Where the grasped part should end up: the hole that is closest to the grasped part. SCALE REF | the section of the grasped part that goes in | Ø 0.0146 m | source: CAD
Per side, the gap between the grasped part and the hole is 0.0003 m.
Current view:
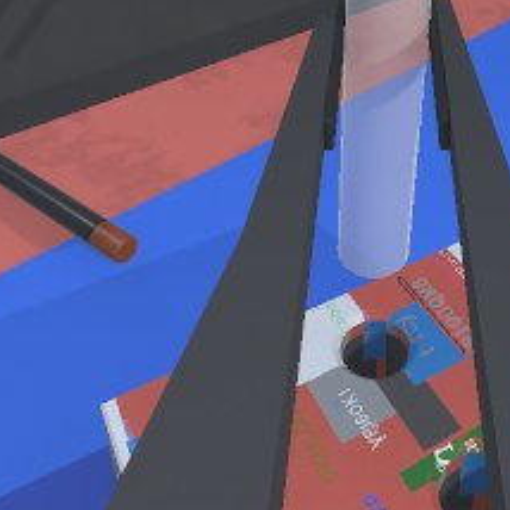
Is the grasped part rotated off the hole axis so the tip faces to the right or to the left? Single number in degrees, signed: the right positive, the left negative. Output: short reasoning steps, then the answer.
Tip at (372, 253)
50 mm back along its center line: (385, 46)
If it were straight, that would be at (370, 37)
The difference has a component of 14.6 px to the right
At about 5.6 px/mm, that's 14.6 / 5.6 = 2.6 mm
Its rear end leans asin(2.6 / 50) = 3° that way, so its tip points to the left
Answer: -3
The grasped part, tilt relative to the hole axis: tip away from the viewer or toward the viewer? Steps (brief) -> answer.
If it were straight, the grasped part would be seen about 48° from end-on
It's seen about 44° from end-on
Its rear end leans 48 - 44 = 4° toward the viewer, so its tip points away from the viewer
Answer: Away
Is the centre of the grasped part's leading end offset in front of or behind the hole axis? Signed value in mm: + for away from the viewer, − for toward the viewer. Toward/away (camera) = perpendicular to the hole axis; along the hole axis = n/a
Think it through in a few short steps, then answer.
Tip at (372, 253), hole at (375, 342)
Gap along the axis ≈ 21.3 mm
Pushed straight in, it lands at (373, 329)
Its miss has a component of 13.3 px away from the viewer
Scale that way ≈ 3.76 px/mm
Offset = 13.3 / 3.76 = 3.5 mm
Answer: 3.5
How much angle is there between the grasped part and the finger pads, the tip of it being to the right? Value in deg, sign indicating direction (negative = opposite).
-3
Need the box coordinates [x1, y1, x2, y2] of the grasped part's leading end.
[341, 230, 404, 278]
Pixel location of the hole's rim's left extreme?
(339, 343)
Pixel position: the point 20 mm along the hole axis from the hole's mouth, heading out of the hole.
(374, 270)
